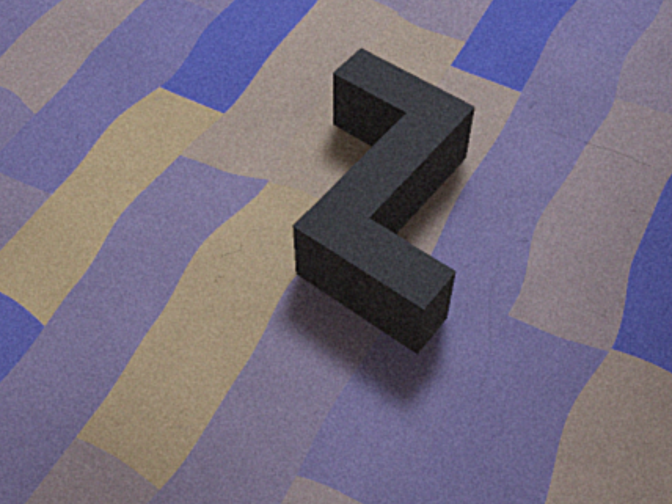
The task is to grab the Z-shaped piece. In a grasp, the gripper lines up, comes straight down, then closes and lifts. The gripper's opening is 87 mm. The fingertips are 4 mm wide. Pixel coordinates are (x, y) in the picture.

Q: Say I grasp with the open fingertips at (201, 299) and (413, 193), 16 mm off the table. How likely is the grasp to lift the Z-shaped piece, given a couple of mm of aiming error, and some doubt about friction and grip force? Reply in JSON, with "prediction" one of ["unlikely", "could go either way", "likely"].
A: {"prediction": "unlikely"}
